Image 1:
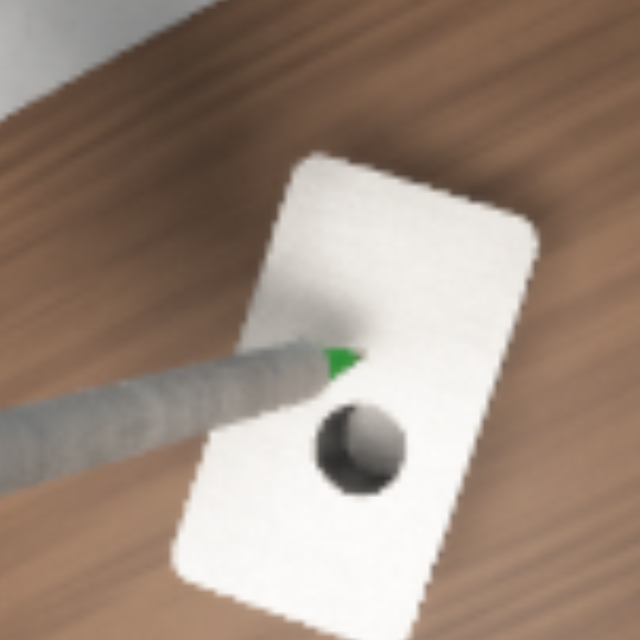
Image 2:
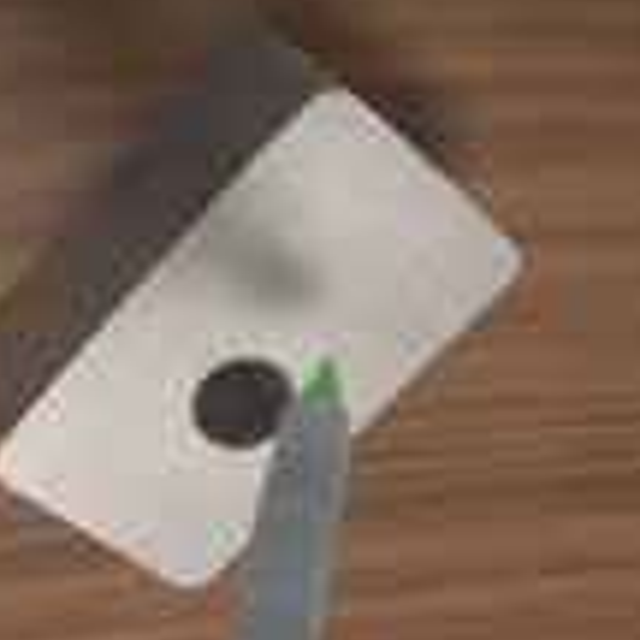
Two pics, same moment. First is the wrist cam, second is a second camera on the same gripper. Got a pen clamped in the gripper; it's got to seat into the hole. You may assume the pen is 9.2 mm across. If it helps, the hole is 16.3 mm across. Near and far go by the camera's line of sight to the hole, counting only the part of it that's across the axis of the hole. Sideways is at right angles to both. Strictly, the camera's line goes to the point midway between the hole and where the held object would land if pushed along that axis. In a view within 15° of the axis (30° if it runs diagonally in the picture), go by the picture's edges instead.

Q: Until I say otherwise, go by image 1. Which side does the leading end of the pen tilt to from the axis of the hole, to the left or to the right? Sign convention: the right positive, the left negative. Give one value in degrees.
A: 19.7
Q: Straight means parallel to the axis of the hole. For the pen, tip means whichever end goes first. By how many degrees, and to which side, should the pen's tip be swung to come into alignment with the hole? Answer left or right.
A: 19.7 degrees, left
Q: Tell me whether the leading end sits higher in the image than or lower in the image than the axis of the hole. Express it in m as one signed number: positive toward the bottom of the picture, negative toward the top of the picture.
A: -0.0162
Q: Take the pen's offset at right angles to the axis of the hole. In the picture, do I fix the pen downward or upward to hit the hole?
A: Fix it downward in the picture.
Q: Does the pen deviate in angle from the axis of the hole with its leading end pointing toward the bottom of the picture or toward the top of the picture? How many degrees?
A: 6.9° up
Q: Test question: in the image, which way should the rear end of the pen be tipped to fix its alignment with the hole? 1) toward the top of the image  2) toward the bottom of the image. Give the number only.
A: 1
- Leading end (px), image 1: (364, 354)
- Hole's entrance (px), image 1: (360, 449)
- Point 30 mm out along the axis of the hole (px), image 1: (337, 461)
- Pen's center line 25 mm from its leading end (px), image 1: (289, 374)
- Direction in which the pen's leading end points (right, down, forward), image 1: [0.55, -0.18, 0.82]
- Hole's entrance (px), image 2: (243, 404)
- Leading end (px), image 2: (329, 360)
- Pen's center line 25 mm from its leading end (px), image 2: (312, 441)
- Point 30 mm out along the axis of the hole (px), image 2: (294, 505)
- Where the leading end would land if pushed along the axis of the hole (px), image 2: (302, 318)
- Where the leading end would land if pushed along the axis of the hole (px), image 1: (373, 354)
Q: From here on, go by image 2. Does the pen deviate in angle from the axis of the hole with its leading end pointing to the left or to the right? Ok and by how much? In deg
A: 17.7° right
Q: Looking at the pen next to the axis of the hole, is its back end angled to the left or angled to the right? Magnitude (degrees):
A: 17.7° left
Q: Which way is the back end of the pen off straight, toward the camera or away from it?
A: Toward the camera, by 11.4°.
